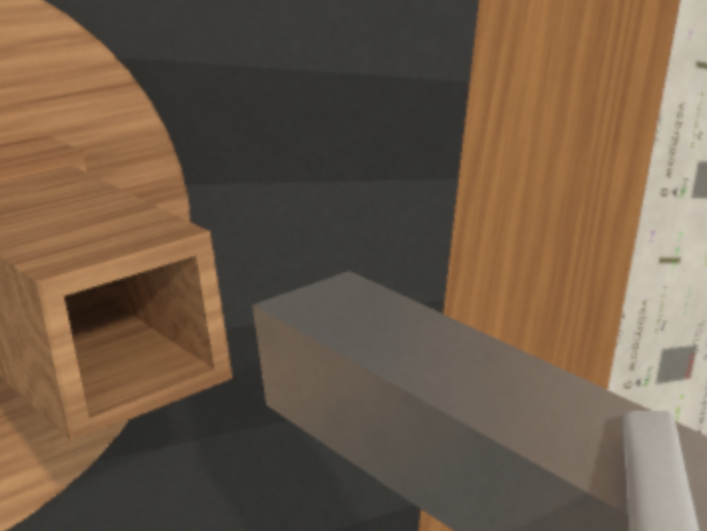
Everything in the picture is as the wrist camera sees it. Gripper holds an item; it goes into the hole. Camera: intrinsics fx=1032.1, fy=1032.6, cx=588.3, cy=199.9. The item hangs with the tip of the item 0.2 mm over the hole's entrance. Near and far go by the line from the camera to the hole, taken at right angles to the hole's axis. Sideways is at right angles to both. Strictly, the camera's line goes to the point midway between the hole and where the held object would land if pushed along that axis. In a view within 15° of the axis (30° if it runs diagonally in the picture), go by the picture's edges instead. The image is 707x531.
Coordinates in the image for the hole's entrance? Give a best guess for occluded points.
[143, 335]
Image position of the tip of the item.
[308, 336]
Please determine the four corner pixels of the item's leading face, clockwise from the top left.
[252, 304], [349, 270], [359, 365], [266, 405]
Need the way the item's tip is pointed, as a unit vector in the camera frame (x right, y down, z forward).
[-0.72, -0.22, 0.66]
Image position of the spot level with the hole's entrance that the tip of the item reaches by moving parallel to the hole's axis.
[307, 336]
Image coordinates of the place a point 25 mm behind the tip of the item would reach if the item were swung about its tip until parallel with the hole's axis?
[414, 394]
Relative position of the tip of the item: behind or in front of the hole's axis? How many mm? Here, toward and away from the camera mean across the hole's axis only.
21.6 mm behind
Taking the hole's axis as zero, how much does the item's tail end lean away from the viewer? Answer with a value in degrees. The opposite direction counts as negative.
0
